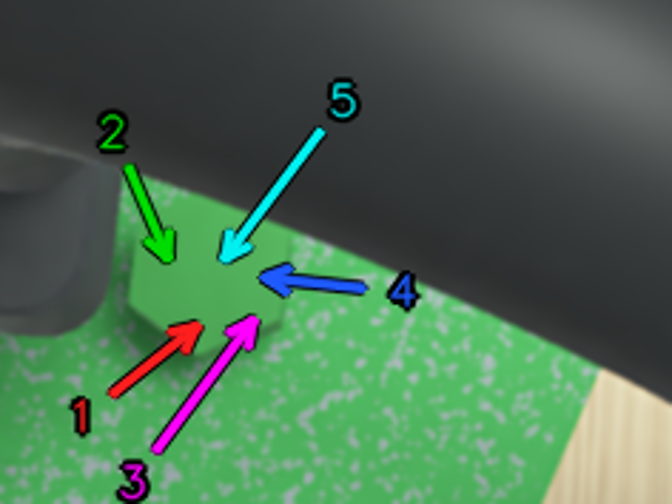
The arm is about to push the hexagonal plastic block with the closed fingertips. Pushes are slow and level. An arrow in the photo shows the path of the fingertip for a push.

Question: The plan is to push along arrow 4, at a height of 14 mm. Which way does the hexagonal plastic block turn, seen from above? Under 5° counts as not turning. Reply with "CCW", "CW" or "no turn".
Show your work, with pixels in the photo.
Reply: The push goes from (362, 288) to (264, 277).
In the photo, it goes mostly left.
The center of mass is at (212, 273).
The push's line passes through the center of mass.
Pushing left, through the center of mass, slides it with almost no turn.
Answer: no turn
